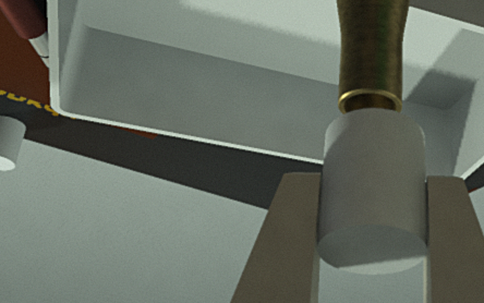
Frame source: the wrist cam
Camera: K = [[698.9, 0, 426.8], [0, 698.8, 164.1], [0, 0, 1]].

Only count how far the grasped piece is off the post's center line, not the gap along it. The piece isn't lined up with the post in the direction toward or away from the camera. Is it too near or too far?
Too near
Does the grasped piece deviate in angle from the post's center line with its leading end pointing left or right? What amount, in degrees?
Right, 0.1 degrees
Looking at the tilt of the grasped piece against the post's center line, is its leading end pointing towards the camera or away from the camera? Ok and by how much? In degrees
Away, 6.7 degrees
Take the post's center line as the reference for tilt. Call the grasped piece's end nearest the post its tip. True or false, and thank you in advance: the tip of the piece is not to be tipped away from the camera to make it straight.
True
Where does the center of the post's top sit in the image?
x=370, y=107
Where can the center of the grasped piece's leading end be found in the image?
x=375, y=137
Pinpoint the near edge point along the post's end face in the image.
x=370, y=89
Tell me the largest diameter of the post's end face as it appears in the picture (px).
65 px
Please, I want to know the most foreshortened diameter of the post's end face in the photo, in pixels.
34 px
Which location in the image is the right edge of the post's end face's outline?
x=402, y=108
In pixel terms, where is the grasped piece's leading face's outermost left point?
x=325, y=136
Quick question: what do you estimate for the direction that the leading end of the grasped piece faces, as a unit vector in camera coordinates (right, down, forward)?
[-0.02, -0.83, 0.56]
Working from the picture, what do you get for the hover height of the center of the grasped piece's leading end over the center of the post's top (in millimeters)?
8.5 mm
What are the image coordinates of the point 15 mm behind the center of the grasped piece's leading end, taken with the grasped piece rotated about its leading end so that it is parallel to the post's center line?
x=373, y=230
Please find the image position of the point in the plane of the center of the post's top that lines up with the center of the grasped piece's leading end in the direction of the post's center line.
x=376, y=90
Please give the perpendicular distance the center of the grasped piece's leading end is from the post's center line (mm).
5.3 mm
